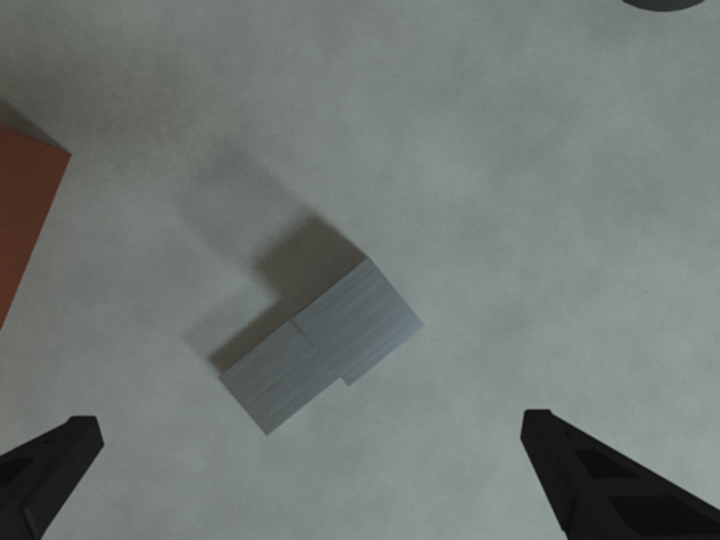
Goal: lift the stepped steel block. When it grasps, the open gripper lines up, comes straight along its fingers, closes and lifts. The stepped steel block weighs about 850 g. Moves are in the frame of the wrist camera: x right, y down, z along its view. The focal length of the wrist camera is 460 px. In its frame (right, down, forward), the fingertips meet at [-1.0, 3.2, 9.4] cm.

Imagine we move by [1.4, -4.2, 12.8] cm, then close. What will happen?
It slips out of the fingers as they lift.

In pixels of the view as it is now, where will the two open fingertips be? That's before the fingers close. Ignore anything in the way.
[280, 251] and [457, 249]

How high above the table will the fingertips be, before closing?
2.5 cm

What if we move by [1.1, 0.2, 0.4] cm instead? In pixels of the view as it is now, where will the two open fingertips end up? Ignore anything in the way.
[164, 430] and [564, 424]
